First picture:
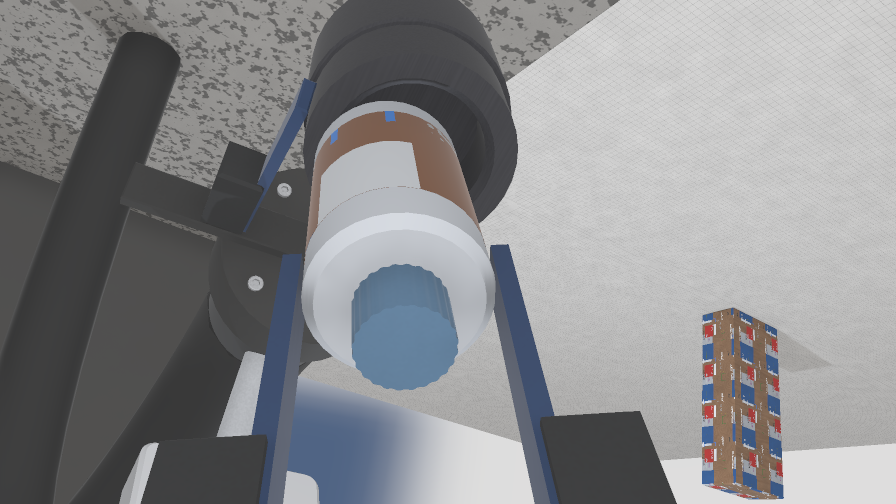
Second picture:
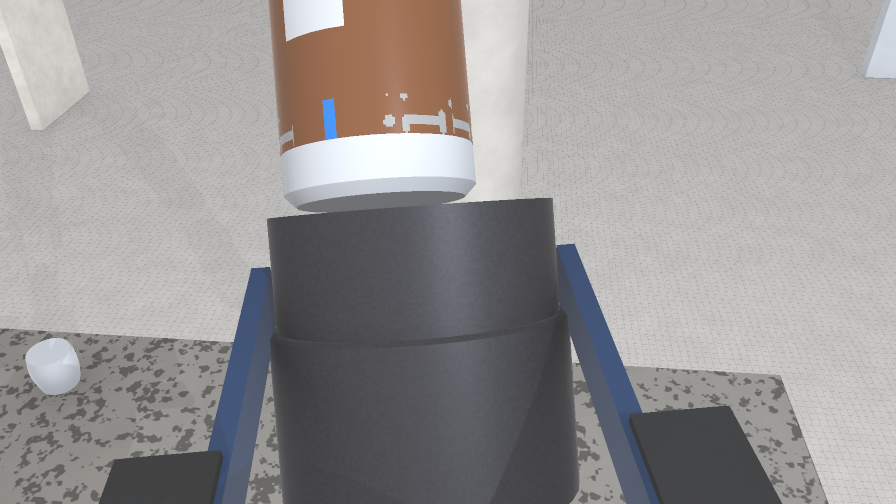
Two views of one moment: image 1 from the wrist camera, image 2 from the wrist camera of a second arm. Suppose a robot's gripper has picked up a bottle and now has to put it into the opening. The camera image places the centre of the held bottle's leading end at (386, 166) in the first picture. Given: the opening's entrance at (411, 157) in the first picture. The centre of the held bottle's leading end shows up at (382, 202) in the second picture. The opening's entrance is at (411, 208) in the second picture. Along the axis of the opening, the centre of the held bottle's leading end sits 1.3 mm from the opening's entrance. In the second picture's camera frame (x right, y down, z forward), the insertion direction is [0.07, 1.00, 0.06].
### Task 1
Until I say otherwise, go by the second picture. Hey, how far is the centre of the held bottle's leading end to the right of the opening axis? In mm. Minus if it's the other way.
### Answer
-5
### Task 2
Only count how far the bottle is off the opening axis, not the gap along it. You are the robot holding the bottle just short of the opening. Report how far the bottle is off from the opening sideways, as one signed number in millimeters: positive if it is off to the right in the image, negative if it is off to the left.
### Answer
-5 mm
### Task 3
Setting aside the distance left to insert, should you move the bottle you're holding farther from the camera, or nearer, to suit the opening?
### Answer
Farther
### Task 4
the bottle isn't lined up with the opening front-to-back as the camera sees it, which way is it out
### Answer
forward, toward the camera
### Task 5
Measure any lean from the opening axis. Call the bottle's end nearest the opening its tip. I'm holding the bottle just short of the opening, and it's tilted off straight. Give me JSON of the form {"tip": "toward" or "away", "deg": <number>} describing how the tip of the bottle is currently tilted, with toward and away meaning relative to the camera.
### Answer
{"tip": "toward", "deg": 5}
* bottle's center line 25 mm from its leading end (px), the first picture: (391, 214)
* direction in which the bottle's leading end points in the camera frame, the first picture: [-0.12, -0.51, 0.85]
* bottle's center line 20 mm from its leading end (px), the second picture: (372, 89)
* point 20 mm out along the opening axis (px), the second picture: (402, 97)
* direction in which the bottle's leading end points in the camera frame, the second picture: [0.08, 1.00, -0.02]
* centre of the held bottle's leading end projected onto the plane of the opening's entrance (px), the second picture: (382, 210)
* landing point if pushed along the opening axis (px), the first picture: (386, 163)
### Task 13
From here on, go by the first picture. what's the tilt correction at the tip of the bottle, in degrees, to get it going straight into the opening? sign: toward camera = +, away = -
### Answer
+4°
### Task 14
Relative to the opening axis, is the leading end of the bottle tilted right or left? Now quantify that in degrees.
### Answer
2° left
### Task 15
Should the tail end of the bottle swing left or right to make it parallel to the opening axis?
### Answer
left
